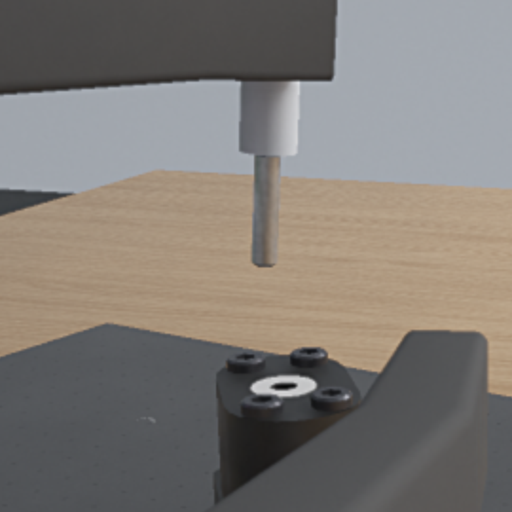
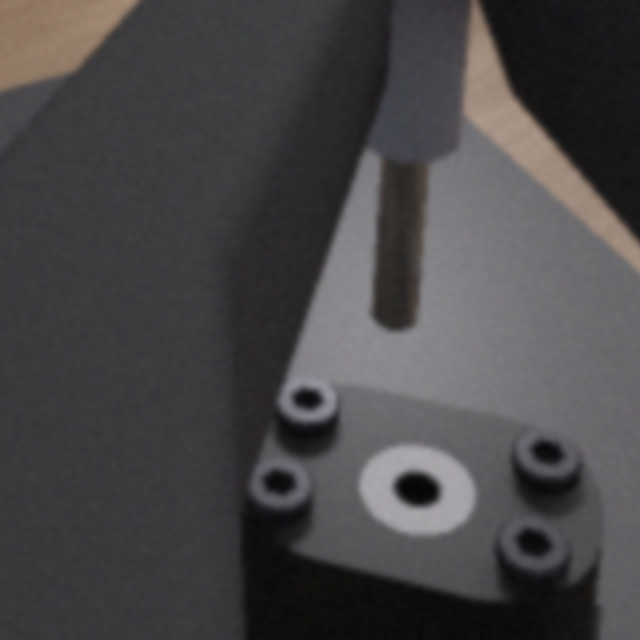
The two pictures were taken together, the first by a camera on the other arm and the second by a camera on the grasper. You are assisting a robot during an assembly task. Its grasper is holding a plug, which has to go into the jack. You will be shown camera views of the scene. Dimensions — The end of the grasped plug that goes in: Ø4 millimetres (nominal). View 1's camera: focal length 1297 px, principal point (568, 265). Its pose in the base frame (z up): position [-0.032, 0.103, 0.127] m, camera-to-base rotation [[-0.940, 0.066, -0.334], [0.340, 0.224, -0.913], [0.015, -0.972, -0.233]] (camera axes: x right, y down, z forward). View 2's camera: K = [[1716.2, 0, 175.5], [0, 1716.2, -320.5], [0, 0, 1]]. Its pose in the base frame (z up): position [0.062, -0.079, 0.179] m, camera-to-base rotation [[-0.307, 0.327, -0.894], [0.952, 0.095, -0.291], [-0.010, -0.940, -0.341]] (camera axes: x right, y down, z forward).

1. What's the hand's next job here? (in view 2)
Swing the plug's back end 4 degrees closer to the camera, pivoting on its tip. Move the plug 2.7 mm right and 1.6 mm farther from the camera. Then guide it straight in.
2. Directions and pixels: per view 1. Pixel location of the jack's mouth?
(283, 386)
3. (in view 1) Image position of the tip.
(264, 265)
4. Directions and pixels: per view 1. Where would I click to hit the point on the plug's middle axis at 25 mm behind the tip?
(269, 106)
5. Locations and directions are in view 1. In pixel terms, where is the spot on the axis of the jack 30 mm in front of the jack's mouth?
(276, 200)
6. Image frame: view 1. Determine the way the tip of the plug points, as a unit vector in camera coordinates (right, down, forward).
[-0.08, 0.97, 0.22]
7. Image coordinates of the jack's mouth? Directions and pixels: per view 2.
(417, 489)
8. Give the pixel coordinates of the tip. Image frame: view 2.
(393, 321)
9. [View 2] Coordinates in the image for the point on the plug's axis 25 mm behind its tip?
(412, 56)
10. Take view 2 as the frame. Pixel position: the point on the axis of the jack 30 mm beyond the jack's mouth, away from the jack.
(431, 207)
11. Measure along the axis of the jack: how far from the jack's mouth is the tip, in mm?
19.4 mm
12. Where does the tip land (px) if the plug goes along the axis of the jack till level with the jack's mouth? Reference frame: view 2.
(386, 500)
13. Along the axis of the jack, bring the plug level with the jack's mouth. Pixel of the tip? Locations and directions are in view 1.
(269, 383)
